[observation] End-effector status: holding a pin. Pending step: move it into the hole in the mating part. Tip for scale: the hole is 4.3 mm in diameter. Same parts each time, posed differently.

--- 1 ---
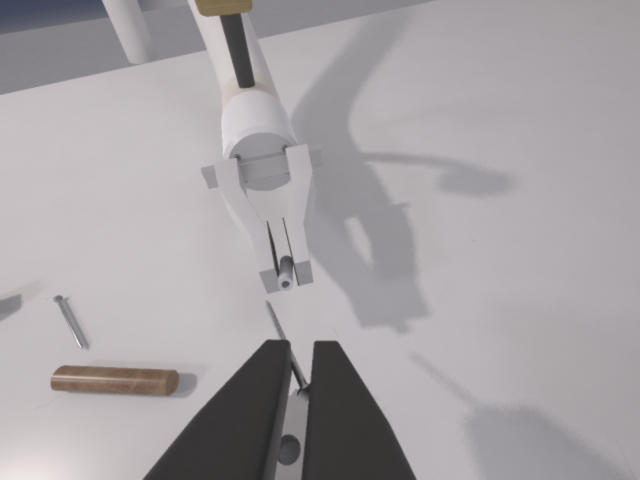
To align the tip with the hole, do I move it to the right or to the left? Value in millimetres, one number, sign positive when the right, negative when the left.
8.5
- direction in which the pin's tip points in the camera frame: [-0.38, -0.33, 0.86]

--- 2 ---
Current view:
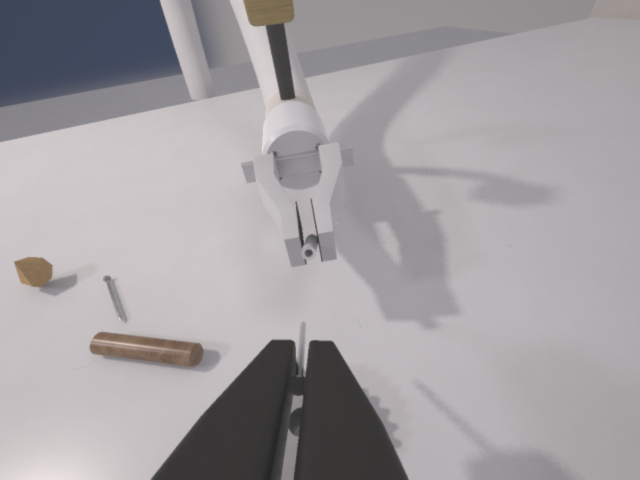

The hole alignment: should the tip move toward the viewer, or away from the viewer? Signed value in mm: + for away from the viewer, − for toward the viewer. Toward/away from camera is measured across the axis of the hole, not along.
-26.5
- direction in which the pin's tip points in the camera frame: [-0.03, -0.07, 1.00]

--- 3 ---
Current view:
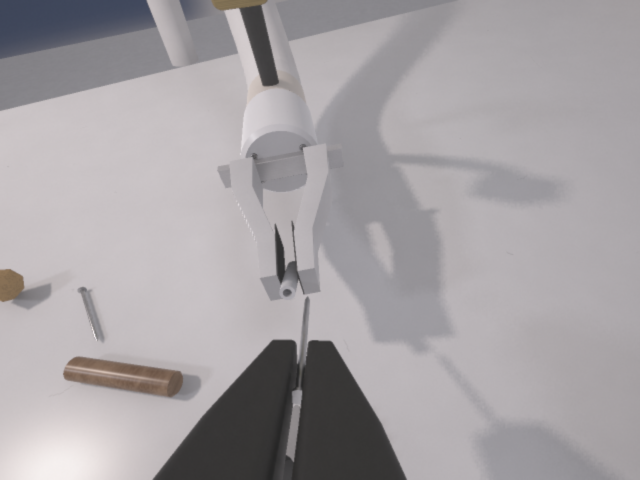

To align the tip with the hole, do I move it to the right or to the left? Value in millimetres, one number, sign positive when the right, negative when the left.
-9.4
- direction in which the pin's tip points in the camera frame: [0.01, -0.36, 0.93]

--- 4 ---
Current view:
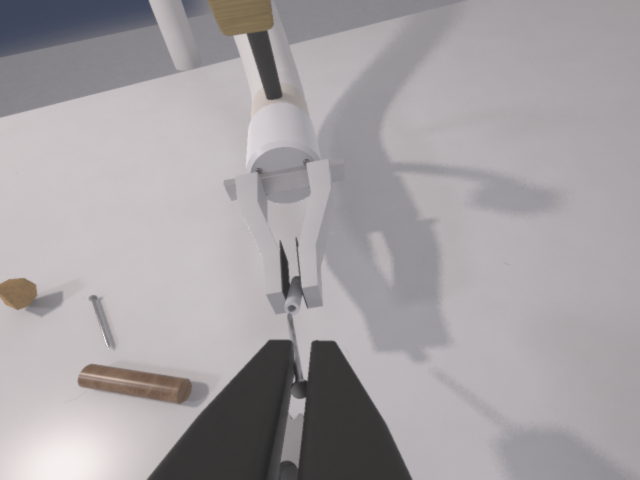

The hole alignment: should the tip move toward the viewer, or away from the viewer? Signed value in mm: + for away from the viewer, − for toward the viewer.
1.8

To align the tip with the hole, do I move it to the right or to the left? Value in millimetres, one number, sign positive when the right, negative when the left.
0.9
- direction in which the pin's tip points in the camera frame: [-0.17, -0.17, 0.97]
